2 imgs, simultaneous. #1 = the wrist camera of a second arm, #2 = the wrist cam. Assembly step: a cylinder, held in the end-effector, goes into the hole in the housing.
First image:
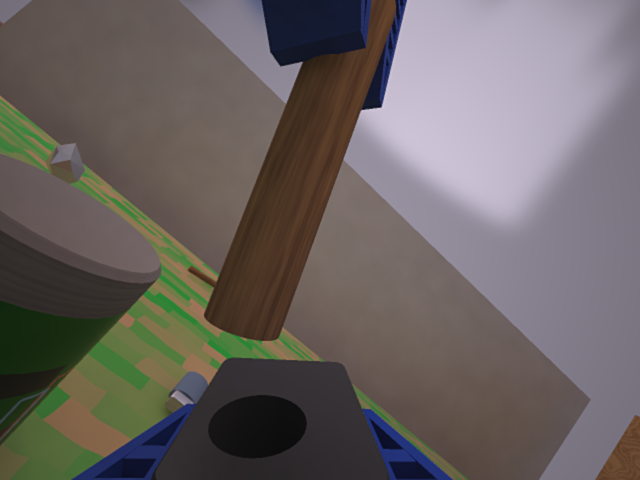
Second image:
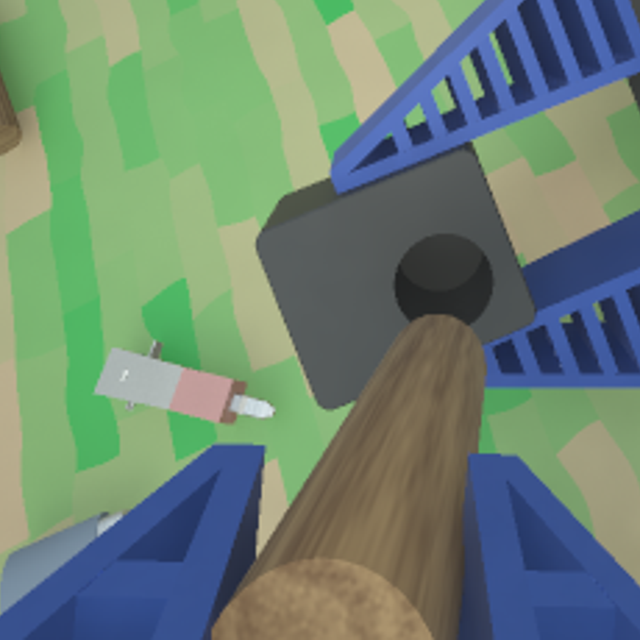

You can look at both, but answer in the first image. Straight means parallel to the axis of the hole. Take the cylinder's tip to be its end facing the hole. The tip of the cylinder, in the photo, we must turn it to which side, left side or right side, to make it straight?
right
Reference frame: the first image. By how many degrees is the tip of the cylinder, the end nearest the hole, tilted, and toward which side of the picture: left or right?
15° to the left
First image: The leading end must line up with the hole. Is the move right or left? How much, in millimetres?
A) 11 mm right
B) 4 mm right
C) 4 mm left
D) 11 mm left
B
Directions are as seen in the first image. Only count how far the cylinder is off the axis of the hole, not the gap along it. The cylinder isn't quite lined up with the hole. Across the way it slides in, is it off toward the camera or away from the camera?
away
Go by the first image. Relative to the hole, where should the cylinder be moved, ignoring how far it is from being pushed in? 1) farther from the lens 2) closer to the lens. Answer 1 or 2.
2
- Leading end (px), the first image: (243, 324)
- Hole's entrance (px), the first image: (259, 421)
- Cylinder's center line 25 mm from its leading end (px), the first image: (289, 200)
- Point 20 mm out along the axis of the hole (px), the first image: (269, 305)
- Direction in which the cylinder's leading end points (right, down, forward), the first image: [-0.34, 0.94, -0.09]
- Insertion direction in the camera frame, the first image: [-0.08, 1.00, -0.04]
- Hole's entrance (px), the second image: (444, 283)
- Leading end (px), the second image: (436, 367)
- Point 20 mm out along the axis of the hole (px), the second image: (450, 341)
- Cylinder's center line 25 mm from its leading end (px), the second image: (415, 427)
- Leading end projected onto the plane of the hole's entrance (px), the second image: (433, 319)
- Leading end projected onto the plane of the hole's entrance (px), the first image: (235, 407)
